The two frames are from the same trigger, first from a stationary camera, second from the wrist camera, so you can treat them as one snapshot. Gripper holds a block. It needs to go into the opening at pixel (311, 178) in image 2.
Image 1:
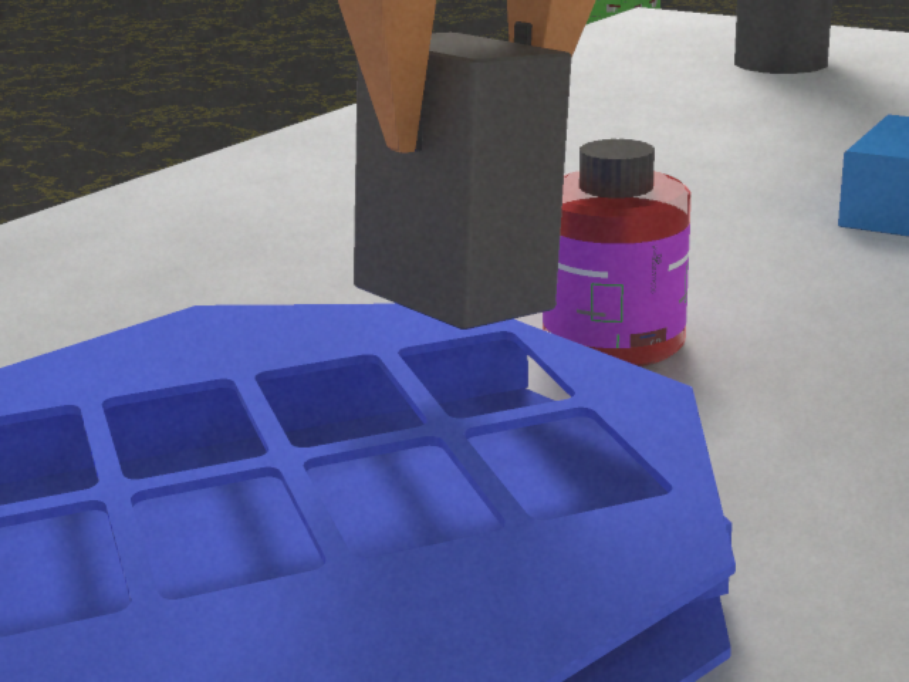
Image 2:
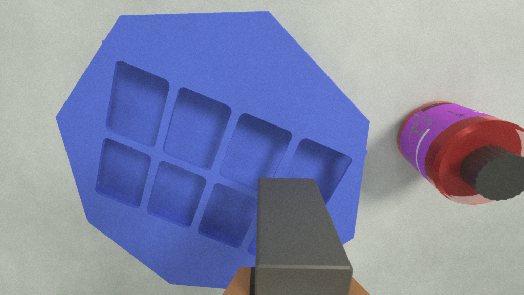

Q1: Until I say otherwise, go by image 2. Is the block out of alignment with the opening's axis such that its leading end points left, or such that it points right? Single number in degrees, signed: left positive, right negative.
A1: 6

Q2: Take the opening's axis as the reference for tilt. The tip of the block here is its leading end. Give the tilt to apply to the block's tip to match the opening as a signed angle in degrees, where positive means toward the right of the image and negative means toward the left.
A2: +6°
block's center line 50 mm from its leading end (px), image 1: (460, 95)

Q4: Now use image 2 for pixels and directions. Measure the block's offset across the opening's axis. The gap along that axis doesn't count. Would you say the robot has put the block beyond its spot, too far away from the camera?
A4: Yes
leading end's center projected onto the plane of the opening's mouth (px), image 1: (455, 399)
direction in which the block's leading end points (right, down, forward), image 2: [0.00, -0.34, 0.94]
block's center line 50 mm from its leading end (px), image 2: (295, 287)

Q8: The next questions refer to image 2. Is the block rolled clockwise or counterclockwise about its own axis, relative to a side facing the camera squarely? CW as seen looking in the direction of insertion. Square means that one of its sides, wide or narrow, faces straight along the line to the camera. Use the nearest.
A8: clockwise
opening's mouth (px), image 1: (483, 371)
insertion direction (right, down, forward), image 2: [0.11, -0.36, 0.93]
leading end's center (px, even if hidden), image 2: (284, 212)
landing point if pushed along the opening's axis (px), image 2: (285, 187)
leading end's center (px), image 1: (452, 297)
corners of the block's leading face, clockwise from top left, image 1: (354, 286), (443, 269), (554, 309), (463, 330)
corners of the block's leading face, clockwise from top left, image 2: (259, 177), (314, 179), (307, 243), (257, 242)

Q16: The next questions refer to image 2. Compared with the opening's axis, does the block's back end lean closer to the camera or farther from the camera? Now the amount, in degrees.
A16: closer, 1°

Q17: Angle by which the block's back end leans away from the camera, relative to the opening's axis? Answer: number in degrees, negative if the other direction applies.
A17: -1

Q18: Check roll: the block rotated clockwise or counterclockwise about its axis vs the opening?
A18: counterclockwise
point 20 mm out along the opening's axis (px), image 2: (313, 194)
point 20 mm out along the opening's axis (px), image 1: (481, 302)
